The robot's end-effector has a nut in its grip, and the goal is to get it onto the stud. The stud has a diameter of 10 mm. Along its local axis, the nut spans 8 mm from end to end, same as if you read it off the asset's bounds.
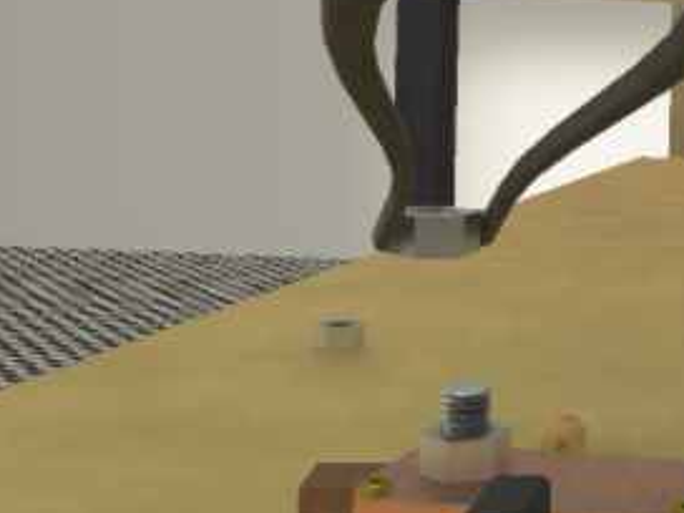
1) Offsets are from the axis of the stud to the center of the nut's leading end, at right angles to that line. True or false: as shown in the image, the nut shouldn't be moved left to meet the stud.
True
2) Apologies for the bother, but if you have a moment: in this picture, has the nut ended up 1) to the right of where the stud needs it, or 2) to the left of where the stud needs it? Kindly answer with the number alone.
2
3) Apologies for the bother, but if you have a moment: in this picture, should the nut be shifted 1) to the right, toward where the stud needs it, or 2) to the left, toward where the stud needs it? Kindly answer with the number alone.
1
